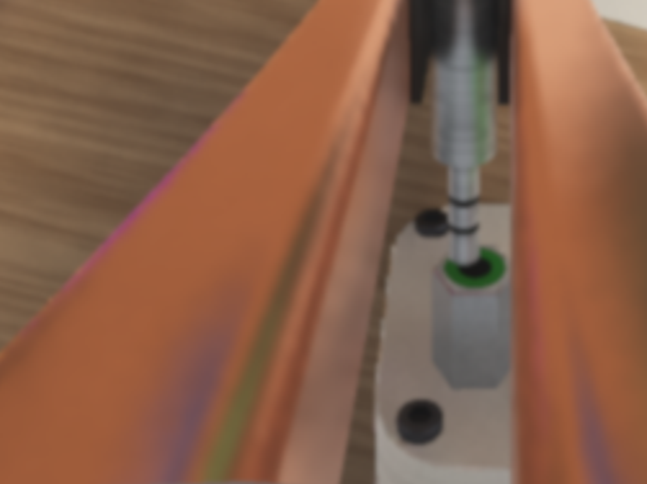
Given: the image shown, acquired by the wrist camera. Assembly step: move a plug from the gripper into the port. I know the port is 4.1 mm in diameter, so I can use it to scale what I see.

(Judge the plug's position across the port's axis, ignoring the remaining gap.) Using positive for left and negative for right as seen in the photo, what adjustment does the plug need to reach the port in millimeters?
-1.3 mm
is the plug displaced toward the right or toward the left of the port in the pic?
toward the left
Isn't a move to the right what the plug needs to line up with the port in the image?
Yes
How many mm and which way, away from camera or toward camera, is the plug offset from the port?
2.2 mm toward the camera.
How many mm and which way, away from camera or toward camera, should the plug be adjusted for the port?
2.2 mm away from the camera.
